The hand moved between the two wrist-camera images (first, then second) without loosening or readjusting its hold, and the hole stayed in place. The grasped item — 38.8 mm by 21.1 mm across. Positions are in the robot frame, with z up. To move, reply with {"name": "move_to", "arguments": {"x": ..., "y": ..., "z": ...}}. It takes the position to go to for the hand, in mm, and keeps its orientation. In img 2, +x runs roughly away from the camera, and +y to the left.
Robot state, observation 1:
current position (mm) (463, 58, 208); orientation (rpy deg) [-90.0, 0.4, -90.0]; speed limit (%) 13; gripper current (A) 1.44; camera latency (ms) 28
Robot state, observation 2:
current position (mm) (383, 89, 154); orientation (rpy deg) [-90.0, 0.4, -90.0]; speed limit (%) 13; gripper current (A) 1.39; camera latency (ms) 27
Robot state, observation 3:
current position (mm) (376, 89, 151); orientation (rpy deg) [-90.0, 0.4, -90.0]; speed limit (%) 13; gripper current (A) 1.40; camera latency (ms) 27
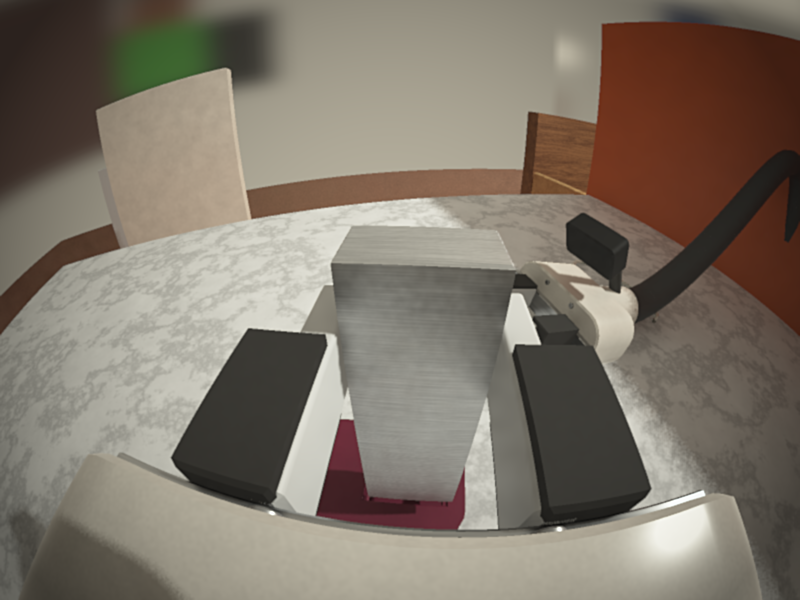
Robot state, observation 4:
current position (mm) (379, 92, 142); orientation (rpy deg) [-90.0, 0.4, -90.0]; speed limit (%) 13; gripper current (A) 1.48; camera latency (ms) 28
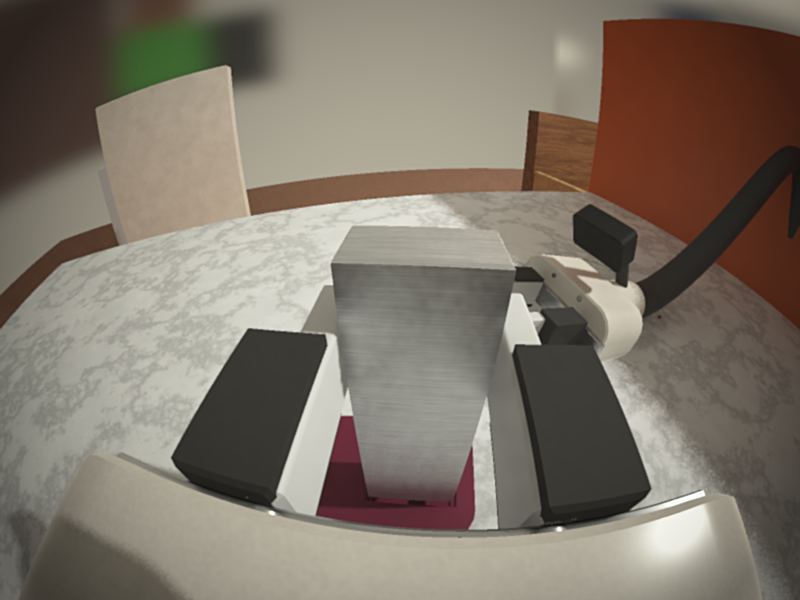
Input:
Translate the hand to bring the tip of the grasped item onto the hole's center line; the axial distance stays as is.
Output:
{"name": "move_to", "arguments": {"x": 380, "y": 92, "z": 142}}
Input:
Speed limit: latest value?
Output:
13%
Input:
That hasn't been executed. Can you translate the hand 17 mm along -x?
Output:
{"name": "move_to", "arguments": {"x": 362, "y": 92, "z": 142}}
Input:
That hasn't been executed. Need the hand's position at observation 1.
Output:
(463, 58, 208)
